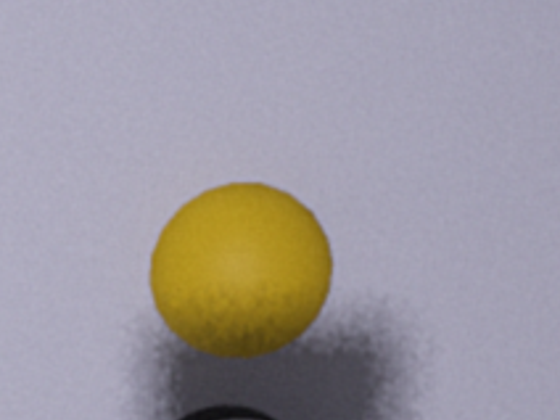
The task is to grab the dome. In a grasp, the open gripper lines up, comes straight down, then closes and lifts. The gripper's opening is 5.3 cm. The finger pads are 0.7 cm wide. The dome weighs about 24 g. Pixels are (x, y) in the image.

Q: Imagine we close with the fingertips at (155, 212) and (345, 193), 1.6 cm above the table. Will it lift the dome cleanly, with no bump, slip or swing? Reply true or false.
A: false
